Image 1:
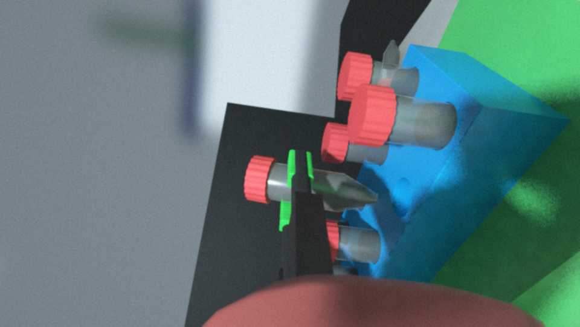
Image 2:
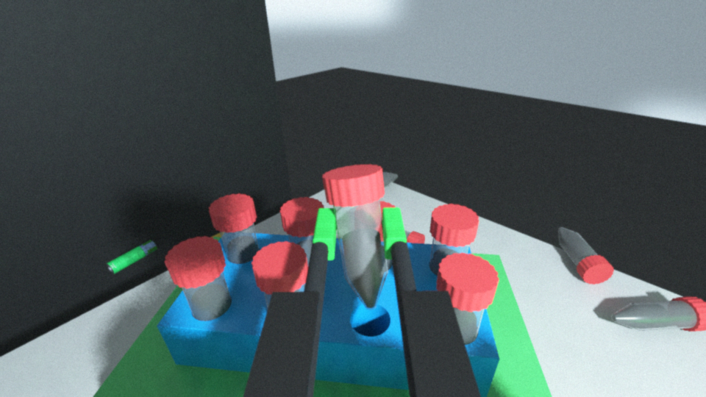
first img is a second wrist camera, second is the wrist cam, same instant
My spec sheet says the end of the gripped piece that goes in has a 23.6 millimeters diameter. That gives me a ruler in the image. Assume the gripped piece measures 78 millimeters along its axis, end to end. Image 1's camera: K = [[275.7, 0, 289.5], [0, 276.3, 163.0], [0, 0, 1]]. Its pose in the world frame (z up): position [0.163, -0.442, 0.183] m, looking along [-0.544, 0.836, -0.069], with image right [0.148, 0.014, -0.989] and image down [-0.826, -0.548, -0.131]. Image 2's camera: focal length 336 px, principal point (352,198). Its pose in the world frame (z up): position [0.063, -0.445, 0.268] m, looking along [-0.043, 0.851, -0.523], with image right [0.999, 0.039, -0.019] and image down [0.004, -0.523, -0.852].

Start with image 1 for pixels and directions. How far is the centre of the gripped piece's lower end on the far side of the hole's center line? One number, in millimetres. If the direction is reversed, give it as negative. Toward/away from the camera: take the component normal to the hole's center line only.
-4.1

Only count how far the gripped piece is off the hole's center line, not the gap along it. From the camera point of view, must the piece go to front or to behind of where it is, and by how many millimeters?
To behind, 4.1 mm

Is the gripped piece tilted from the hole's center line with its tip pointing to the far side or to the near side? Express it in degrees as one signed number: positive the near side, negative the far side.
15.4

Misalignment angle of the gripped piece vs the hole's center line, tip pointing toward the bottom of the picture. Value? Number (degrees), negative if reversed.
2.6

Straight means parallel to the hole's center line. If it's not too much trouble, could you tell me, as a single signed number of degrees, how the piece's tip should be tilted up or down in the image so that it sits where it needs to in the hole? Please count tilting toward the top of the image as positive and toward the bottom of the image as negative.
+2.6°

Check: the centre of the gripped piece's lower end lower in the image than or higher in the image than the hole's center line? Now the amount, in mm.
2.9 mm lower
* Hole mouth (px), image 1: (401,197)
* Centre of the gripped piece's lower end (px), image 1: (377,199)
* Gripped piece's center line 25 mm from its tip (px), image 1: (334,191)
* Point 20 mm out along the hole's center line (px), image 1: (369,193)
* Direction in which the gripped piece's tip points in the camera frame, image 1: [0.97, 0.15, -0.20]
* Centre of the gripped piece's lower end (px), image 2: (370,306)
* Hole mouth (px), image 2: (370,319)
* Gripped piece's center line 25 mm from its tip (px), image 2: (365,267)
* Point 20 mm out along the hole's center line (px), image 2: (370,295)
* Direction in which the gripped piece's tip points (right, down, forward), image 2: [0.13, 0.95, 0.30]
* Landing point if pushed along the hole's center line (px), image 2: (370,326)
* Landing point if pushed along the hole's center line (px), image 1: (404,202)

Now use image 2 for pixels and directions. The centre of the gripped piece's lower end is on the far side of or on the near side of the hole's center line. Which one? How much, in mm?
5.0 mm to the near side

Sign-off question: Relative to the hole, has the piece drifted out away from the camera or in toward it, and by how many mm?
In toward the camera, 5.0 mm
